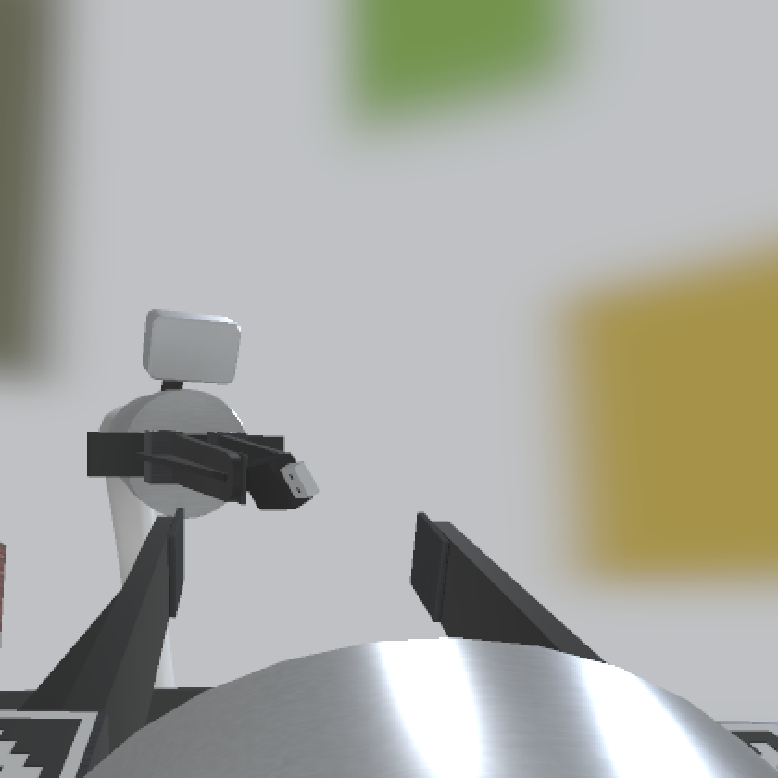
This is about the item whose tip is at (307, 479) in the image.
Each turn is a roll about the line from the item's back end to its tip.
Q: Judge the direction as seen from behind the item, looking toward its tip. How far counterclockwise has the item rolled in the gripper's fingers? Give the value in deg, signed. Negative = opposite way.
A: -30
